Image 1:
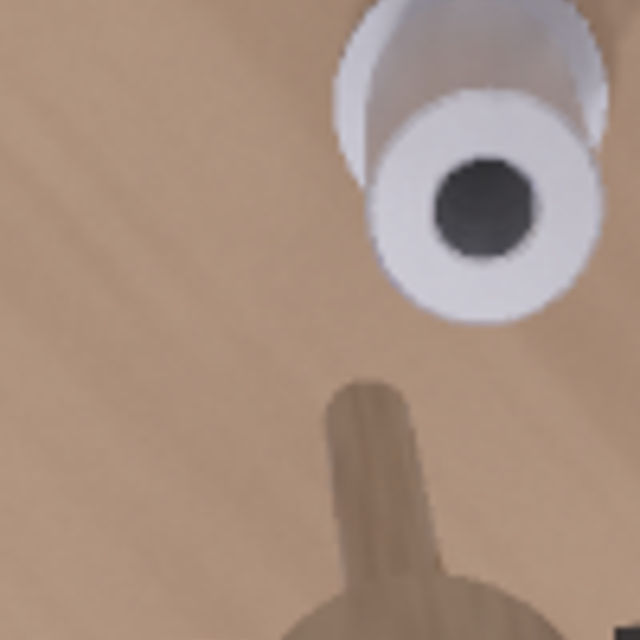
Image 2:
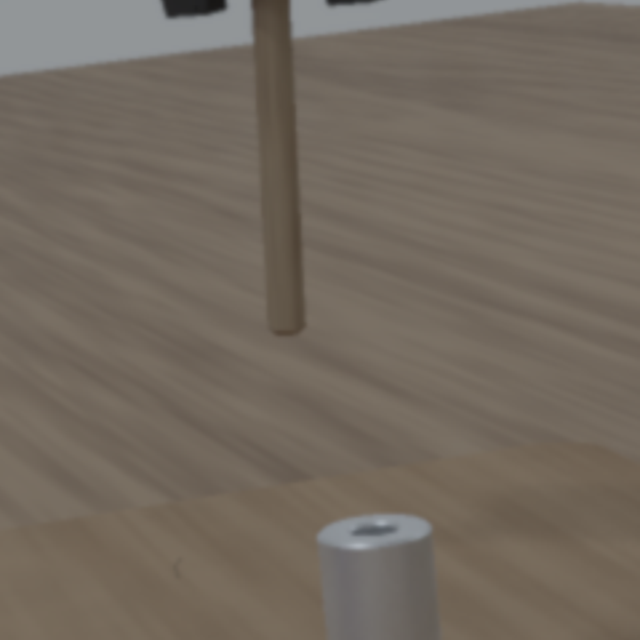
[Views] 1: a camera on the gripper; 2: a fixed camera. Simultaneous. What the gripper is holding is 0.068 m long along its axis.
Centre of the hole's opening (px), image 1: (485, 210)
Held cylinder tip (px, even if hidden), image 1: (366, 418)
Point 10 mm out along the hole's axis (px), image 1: (491, 255)
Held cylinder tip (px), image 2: (287, 333)
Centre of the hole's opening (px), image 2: (374, 529)
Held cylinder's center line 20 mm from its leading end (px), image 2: (278, 161)
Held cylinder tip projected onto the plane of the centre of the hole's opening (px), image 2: (307, 538)
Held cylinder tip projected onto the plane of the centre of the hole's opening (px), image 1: (366, 290)
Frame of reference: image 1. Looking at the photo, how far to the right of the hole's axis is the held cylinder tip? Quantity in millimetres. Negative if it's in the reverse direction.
-7
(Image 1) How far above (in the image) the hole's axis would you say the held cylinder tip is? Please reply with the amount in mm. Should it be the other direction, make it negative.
-5
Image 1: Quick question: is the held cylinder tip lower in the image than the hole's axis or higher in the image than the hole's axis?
Lower
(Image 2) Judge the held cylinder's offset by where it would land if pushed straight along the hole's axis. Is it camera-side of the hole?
Yes.
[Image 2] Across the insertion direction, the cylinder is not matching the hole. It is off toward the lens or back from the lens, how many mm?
Toward the lens, 1 mm.
